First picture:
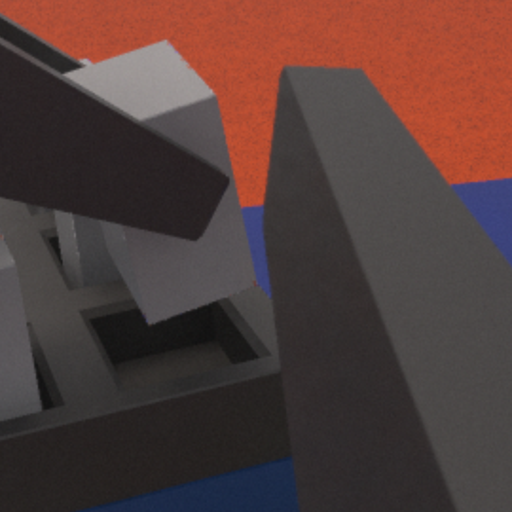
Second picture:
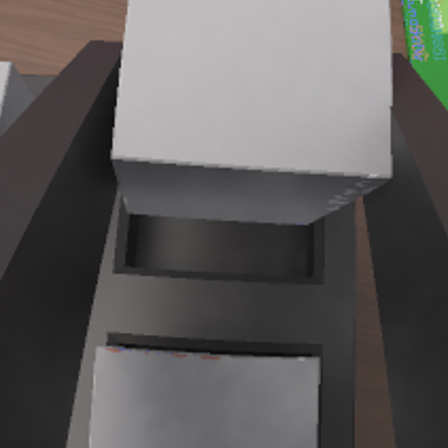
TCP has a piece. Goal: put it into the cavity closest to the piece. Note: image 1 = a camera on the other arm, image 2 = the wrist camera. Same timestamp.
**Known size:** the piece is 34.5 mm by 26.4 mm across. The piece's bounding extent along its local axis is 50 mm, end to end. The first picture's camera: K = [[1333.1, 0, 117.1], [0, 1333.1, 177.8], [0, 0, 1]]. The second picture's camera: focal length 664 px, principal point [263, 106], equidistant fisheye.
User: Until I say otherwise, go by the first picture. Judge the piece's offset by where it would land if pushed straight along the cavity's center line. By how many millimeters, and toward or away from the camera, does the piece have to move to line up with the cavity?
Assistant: 1.3 mm toward the camera.
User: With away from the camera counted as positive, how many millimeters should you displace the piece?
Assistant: -1.3 mm
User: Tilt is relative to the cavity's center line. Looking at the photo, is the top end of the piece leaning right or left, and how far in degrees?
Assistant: Left, 5.6°
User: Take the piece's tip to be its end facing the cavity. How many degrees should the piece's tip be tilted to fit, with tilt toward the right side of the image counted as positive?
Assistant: -5.6°
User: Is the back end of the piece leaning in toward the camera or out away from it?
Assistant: toward
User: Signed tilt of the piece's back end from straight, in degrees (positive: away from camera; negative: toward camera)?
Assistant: -8.5°
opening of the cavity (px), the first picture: [170, 331]
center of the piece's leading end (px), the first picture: [180, 269]
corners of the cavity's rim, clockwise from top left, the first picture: [87, 312], [209, 284], [261, 353], [126, 386]
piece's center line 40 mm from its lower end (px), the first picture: [143, 122]
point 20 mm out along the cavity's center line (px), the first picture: [160, 256]
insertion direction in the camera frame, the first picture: [0.13, 0.92, 0.36]
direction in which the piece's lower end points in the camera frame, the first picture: [0.23, 0.84, 0.49]
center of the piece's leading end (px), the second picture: [221, 153]
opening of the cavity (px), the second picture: [222, 197]
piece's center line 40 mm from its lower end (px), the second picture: [250, 89]
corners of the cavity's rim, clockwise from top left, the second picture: [138, 124], [316, 133], [314, 275], [122, 264]
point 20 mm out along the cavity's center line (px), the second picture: [221, 167]
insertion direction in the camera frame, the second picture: [-0.04, 0.42, 0.91]
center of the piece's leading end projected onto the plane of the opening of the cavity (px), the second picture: [222, 178]
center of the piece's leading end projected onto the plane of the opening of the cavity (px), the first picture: [187, 327]
